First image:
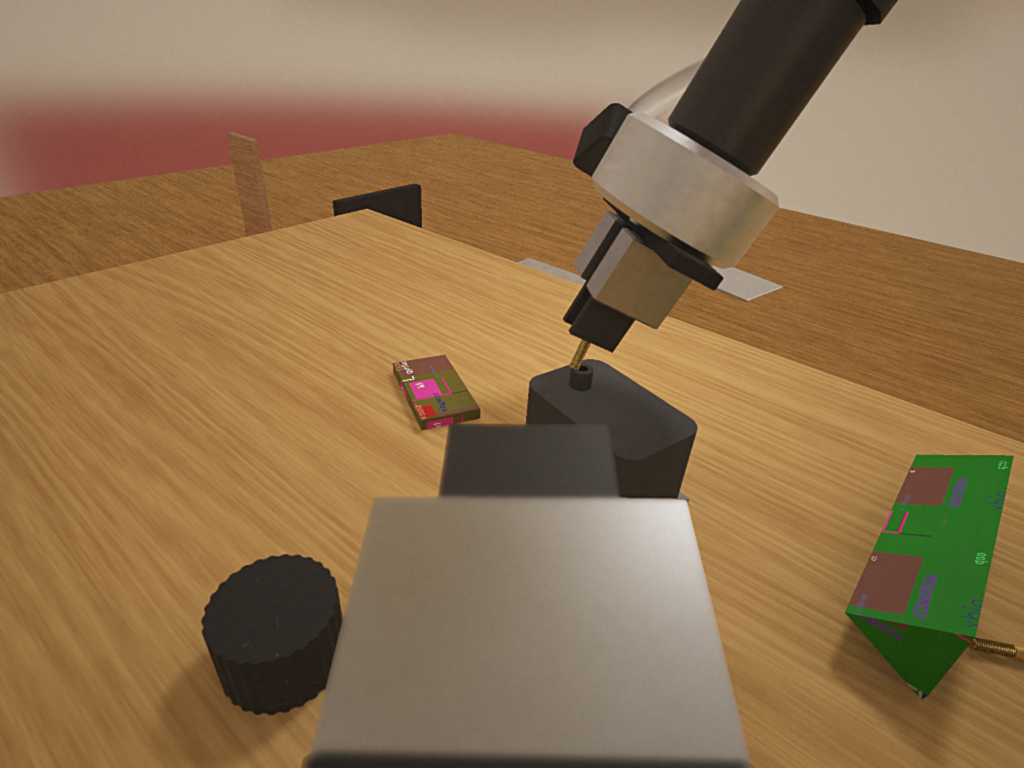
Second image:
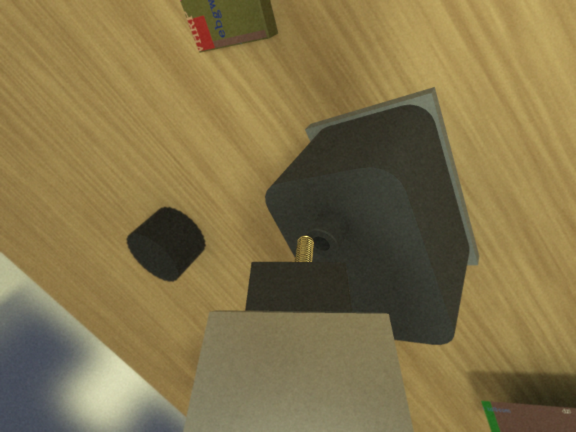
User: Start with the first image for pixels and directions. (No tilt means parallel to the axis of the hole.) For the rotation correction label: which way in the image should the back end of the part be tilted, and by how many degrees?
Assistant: Left, 17.8°

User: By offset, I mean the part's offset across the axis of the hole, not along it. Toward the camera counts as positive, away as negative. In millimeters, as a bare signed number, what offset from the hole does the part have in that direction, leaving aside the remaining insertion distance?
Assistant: 2

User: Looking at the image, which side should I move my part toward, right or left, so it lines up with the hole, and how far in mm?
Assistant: Right, 4 mm

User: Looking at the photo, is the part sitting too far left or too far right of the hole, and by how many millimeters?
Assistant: Too far left, 4 mm

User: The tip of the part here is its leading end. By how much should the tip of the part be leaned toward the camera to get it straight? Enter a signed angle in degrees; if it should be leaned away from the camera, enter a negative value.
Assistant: -9.5°
